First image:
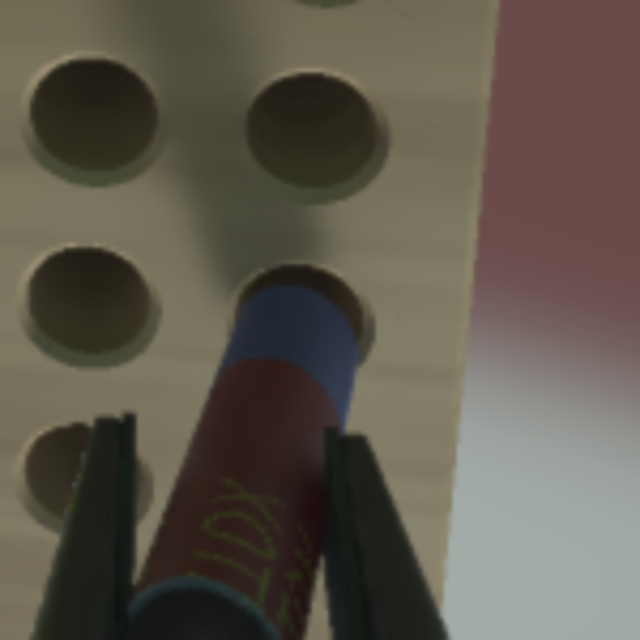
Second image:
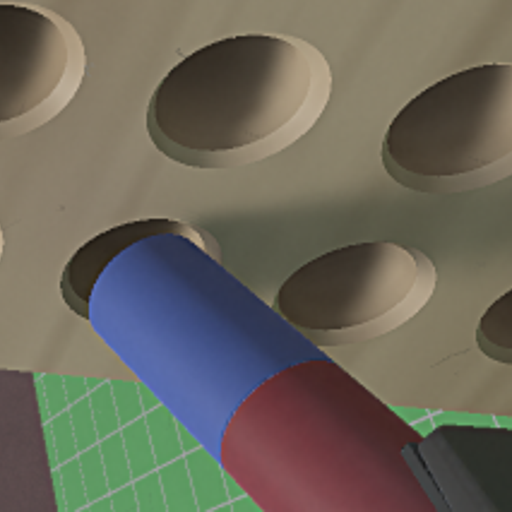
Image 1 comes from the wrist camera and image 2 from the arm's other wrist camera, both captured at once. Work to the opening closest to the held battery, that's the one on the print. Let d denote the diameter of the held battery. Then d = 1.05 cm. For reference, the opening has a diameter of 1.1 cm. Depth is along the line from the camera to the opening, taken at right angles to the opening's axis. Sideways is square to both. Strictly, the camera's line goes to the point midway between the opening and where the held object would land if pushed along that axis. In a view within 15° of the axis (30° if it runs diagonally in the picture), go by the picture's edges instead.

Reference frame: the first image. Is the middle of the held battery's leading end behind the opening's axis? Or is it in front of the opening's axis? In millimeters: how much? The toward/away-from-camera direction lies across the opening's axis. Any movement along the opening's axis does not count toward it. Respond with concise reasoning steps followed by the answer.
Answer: The first image: tip at (295, 345), opening at (300, 325)
The second image: tip at (142, 286), opening at (140, 274)
Let g be the gap along the axis, d the offset away from the first image's camera, and s the offset to the right in the first image
s ≈ -0.6 mm
In the first image it looks 1.5 mm out along the axis: 0.62 g + 0.78 d = 1.5
In the second image it looks 0.9 mm out along the axis: 0.8 g - 0.29 d + 0.52 s = 0.9
Solving: g = 1.7 mm, d = 0.6 mm
Final answer: 0.6 mm behind
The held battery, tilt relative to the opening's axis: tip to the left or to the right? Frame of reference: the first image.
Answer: Right
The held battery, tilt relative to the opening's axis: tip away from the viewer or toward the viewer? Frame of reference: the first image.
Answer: Away
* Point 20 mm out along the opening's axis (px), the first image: (323, 510)
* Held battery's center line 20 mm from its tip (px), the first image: (261, 464)
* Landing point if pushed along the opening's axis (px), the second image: (134, 269)
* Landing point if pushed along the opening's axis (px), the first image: (293, 332)
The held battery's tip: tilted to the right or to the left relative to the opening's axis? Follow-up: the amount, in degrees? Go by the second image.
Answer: 19° left
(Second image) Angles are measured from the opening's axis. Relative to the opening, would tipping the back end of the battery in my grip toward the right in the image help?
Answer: No
